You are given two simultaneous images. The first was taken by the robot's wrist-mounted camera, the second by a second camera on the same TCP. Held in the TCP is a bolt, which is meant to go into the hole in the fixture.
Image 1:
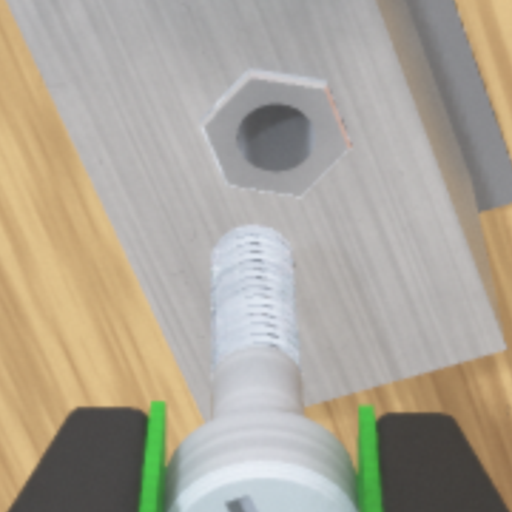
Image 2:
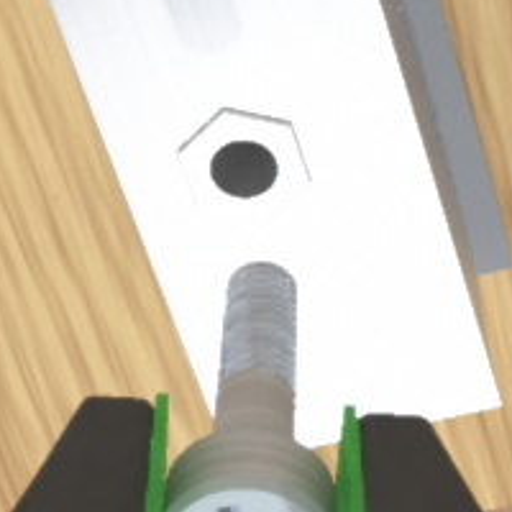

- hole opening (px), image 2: [243, 169]
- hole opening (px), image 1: [276, 138]

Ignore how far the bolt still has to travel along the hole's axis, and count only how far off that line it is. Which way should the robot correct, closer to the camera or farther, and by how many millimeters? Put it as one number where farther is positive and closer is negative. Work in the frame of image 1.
+1 mm

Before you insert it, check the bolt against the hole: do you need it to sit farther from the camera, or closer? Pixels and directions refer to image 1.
Farther
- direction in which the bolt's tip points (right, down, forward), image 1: [-0.01, -0.38, 0.92]
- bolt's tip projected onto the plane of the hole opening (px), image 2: [264, 175]
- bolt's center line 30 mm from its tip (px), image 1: [260, 490]
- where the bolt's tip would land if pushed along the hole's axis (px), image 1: [252, 132]
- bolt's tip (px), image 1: [252, 257]

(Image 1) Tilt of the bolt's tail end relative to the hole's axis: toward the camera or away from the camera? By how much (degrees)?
away, 0.1 degrees
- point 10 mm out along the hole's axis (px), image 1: [277, 191]
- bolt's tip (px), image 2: [262, 288]
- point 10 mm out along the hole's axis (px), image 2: [241, 217]
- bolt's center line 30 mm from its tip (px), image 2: [250, 499]
